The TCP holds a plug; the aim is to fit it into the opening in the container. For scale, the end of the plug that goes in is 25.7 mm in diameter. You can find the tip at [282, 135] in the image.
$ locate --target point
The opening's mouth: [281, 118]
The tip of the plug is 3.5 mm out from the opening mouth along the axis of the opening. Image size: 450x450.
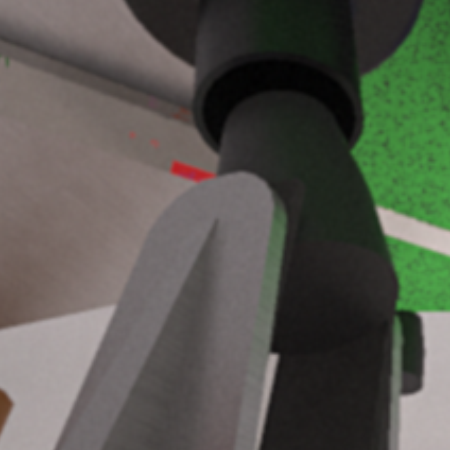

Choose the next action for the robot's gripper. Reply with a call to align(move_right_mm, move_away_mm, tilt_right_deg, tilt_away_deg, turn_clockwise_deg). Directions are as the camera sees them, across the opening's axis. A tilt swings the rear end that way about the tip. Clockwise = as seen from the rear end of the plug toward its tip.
align(0.0, -0.7, -5, 3, 0)
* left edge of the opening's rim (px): [202, 115]
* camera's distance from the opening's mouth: 15.1 cm
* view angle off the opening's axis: 41.2°
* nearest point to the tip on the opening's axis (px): [282, 131]
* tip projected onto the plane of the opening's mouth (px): [282, 122]
